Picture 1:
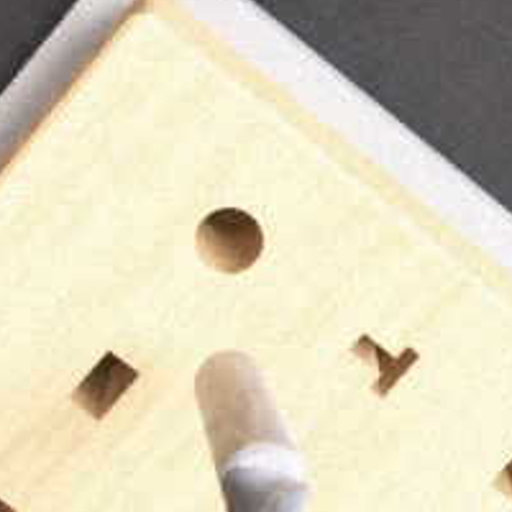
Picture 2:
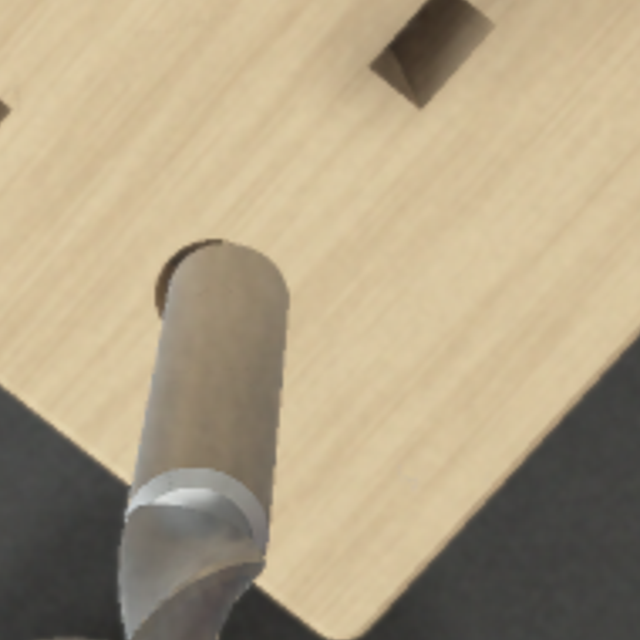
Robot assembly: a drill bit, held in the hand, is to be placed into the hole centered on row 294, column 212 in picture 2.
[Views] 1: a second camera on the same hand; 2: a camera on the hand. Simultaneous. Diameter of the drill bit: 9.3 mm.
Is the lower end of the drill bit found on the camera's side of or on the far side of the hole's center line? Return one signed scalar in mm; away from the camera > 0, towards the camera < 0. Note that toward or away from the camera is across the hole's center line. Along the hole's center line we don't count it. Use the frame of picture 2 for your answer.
-10.1
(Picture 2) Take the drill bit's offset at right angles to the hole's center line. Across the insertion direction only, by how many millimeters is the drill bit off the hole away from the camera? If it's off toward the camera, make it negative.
-10.1 mm
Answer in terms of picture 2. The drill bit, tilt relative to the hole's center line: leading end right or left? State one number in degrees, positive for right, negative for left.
+7
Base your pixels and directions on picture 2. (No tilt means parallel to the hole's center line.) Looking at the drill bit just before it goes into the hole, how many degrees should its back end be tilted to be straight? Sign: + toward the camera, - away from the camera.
+4°
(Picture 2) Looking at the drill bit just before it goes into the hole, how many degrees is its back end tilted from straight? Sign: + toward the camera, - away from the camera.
-4°
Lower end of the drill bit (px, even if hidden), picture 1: (229, 382)
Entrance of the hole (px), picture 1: (229, 240)
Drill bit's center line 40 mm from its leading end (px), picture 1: (267, 495)
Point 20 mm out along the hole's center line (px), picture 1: (227, 286)
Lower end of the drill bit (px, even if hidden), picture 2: (229, 294)
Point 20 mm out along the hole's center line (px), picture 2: (225, 377)
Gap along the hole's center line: 28.7 mm
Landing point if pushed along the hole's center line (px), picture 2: (210, 184)
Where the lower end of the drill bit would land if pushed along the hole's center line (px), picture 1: (231, 306)
